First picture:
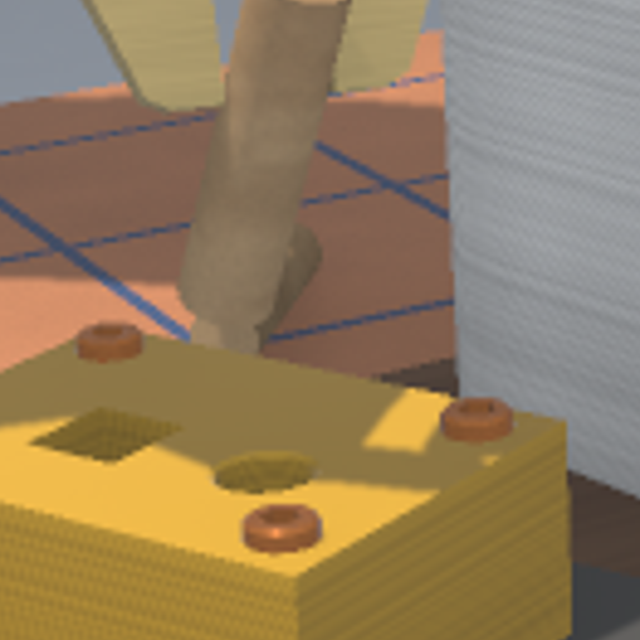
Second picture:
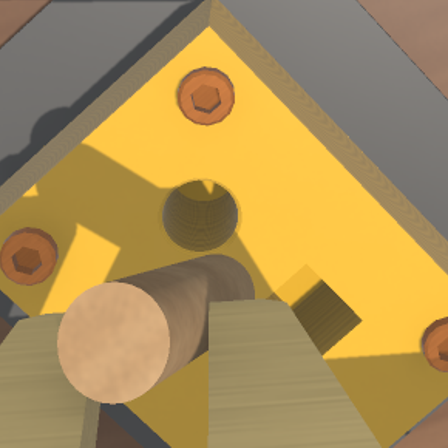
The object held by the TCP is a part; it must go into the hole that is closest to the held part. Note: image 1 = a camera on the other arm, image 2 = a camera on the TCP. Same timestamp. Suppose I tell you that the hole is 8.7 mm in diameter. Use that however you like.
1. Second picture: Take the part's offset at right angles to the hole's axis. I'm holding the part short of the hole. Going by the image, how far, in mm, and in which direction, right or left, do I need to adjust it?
2 mm, left
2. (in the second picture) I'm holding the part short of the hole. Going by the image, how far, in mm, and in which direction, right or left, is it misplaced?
2 mm, right
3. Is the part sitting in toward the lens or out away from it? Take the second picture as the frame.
out
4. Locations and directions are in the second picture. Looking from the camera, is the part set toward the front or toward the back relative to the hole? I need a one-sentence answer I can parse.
It is set toward the back.
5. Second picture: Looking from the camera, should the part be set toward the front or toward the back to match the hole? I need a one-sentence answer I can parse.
It should be set toward the front.
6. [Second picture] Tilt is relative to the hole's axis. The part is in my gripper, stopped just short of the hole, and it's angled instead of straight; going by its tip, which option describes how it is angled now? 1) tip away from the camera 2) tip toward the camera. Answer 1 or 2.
1
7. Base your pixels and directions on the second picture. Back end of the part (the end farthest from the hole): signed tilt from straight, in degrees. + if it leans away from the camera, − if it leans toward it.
-20.6°
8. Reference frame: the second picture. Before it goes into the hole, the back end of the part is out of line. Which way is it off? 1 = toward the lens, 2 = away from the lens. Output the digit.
1
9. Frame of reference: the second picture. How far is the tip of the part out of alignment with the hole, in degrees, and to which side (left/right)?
13.0 degrees, right
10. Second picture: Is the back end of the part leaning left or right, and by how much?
Left, 13.0°
